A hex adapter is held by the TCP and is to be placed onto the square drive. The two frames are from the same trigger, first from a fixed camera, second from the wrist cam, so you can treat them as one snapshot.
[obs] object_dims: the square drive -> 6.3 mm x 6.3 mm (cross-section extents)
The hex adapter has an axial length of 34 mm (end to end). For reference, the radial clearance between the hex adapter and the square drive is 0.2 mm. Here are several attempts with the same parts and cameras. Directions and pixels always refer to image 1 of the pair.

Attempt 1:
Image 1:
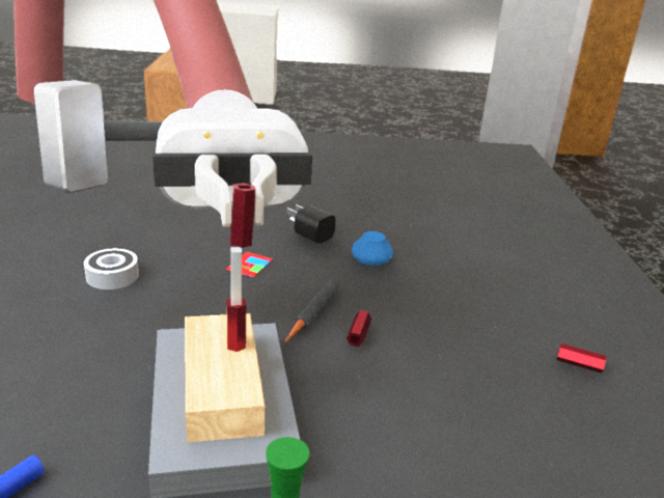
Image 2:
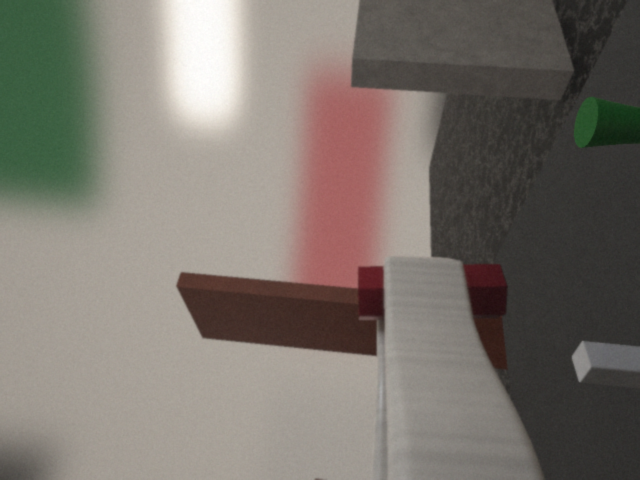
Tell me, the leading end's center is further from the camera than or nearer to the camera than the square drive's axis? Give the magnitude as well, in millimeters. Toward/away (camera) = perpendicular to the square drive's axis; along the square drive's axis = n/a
18 mm nearer

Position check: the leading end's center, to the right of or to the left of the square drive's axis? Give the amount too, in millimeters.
3 mm right

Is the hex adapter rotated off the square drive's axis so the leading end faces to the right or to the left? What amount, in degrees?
3.5 degrees left

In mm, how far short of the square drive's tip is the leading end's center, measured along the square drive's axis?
14 mm

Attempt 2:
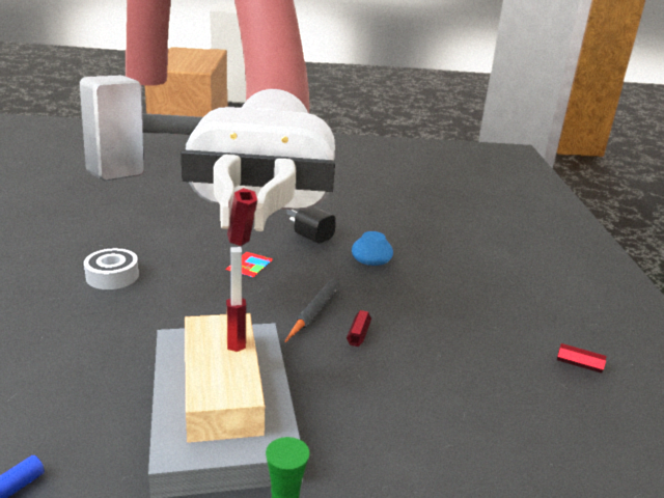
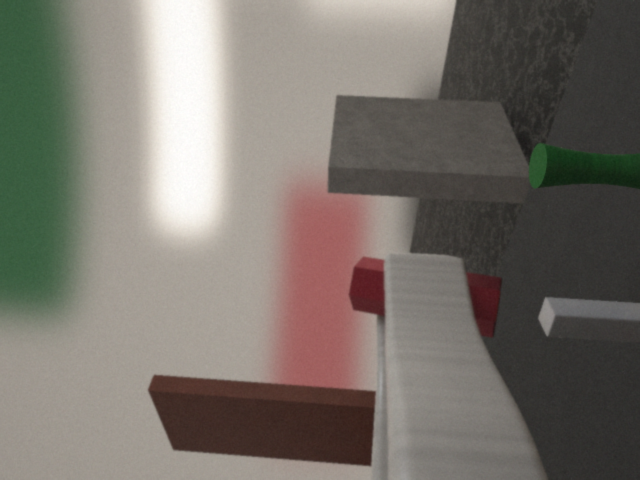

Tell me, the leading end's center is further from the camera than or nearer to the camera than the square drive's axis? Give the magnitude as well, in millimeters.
3 mm nearer

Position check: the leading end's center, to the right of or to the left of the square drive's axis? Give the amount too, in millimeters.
1 mm right

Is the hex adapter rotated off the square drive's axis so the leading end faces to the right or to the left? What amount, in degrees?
7.4 degrees left

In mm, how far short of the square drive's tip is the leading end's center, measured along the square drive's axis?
9 mm

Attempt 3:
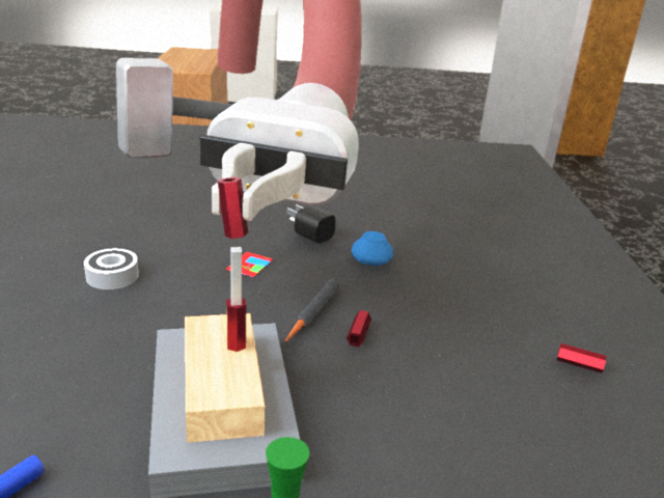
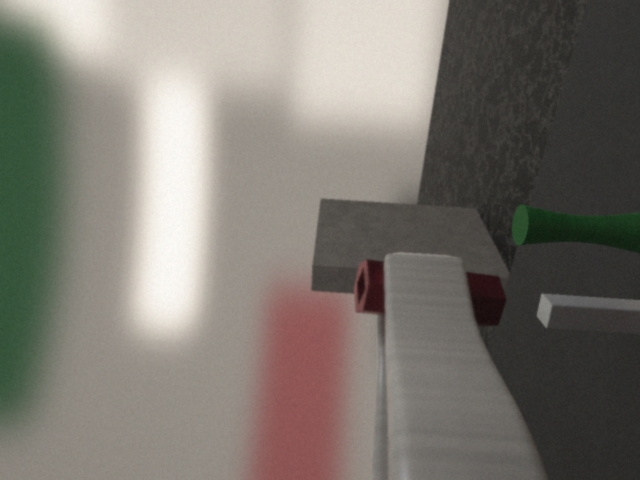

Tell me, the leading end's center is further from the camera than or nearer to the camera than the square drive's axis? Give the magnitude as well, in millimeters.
3 mm nearer

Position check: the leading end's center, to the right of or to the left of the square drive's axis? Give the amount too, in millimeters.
0 mm

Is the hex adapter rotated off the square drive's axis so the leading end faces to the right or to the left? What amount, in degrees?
7.3 degrees right

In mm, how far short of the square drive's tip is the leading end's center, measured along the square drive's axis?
11 mm

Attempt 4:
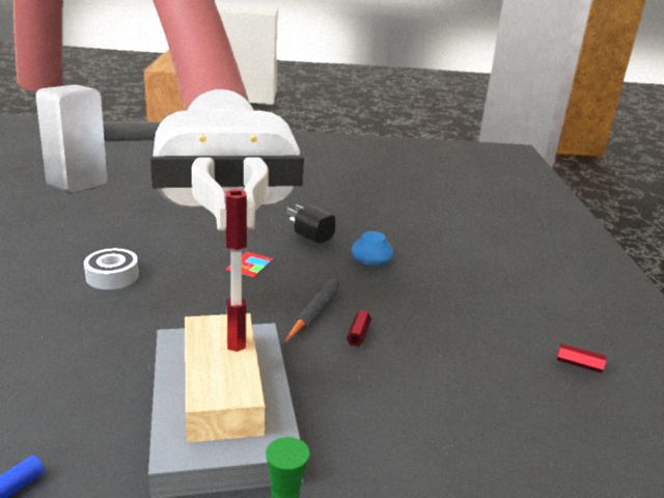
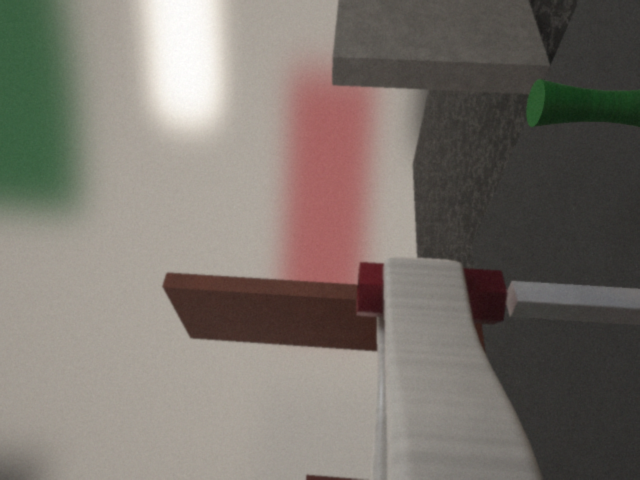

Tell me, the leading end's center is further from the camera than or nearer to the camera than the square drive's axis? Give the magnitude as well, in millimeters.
0 mm

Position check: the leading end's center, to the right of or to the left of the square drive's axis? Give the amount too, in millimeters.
0 mm

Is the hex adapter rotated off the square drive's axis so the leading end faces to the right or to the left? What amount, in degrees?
0.0 degrees

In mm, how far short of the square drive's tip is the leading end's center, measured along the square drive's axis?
3 mm

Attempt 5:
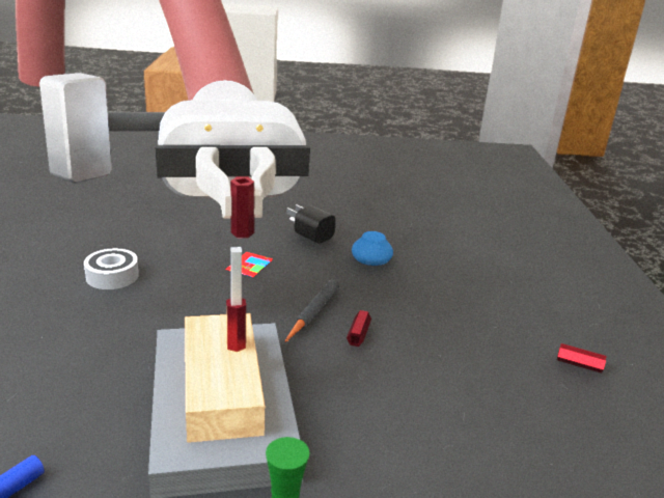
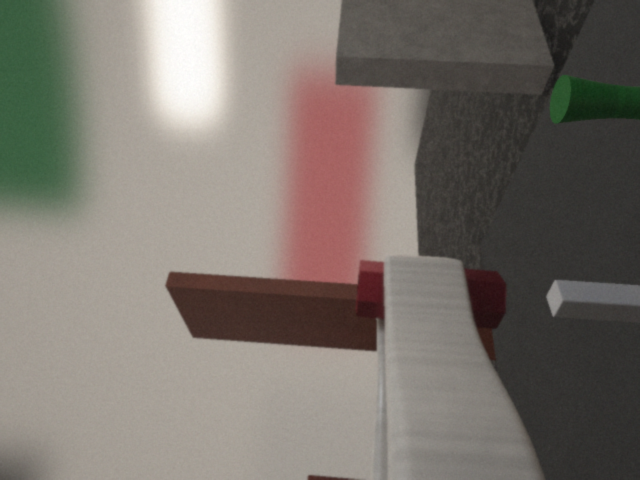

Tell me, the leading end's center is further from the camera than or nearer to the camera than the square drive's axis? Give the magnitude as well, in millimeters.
1 mm nearer

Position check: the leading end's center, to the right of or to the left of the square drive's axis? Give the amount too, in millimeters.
4 mm right

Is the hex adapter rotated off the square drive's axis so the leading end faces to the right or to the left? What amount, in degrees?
0.4 degrees right

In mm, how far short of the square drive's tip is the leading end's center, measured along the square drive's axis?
12 mm
